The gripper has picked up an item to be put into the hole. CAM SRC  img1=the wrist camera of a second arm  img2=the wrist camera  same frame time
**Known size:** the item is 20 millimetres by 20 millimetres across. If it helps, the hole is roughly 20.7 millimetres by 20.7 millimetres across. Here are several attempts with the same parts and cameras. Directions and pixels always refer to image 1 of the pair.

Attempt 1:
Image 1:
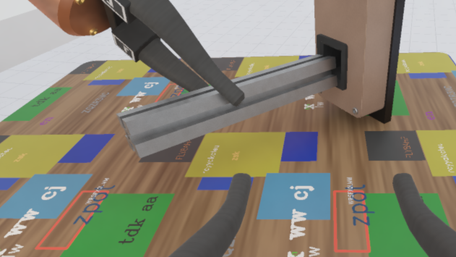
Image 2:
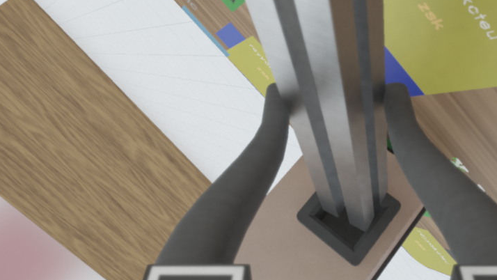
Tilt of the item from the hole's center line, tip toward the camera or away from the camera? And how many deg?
5° away
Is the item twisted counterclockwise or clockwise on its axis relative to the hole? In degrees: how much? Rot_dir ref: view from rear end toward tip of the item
9° counterclockwise
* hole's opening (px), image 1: (330, 62)
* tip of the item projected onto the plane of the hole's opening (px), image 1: (330, 68)
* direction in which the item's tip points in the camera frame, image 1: [0.78, -0.39, 0.49]

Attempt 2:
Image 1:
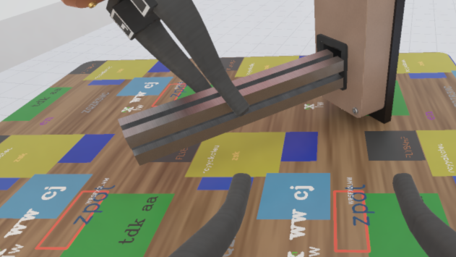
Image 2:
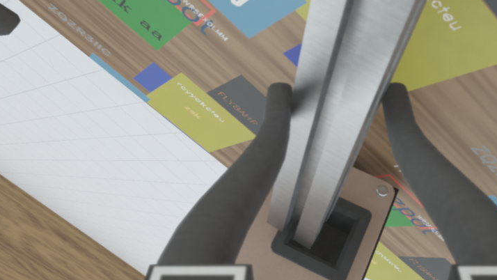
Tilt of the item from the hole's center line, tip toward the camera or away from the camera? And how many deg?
5° toward
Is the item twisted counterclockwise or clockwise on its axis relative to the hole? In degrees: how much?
5° clockwise
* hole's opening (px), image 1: (330, 62)
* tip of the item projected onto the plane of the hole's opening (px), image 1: (339, 66)
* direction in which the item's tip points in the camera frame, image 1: [0.85, -0.40, 0.33]

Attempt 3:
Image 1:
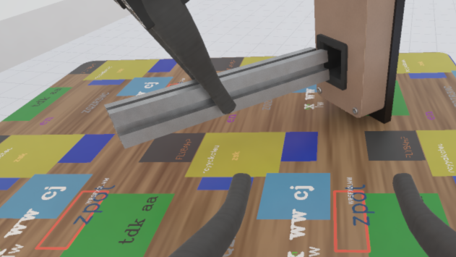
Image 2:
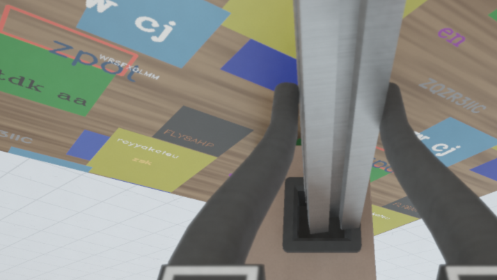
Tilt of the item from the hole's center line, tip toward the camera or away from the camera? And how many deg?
0°
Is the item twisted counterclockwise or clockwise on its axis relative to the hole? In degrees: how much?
8° counterclockwise
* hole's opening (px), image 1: (330, 62)
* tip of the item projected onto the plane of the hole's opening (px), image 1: (327, 61)
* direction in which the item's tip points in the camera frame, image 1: [0.82, -0.38, 0.42]

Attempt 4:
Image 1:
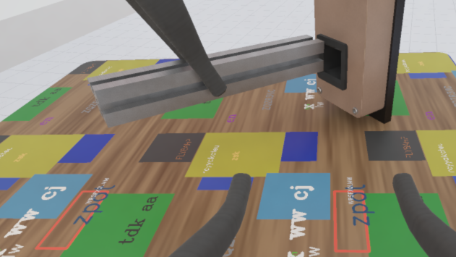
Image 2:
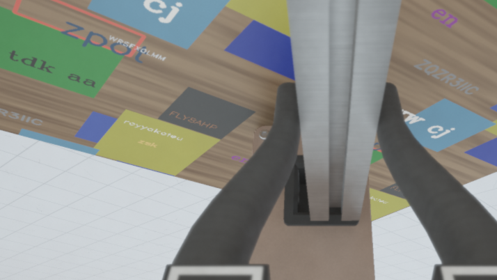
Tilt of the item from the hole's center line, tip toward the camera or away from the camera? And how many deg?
2° away
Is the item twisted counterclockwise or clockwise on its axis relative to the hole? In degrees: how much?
0°
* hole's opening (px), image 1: (330, 62)
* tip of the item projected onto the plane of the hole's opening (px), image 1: (325, 49)
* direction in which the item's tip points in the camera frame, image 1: [0.81, -0.35, 0.47]

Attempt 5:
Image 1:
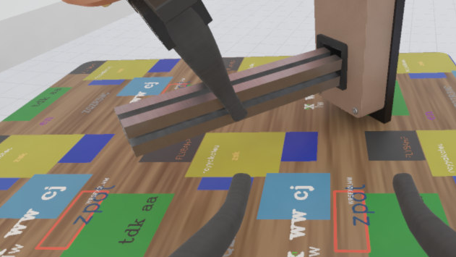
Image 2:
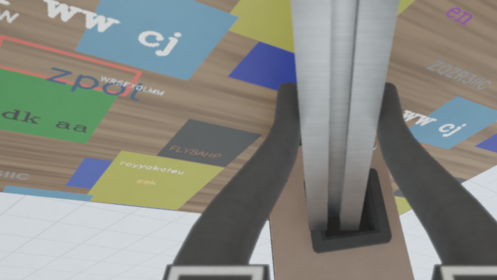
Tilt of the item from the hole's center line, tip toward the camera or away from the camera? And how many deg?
0°
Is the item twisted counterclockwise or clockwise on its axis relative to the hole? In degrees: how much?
8° clockwise
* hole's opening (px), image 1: (330, 62)
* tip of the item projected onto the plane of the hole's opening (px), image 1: (335, 65)
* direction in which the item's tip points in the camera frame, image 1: [0.82, -0.38, 0.42]
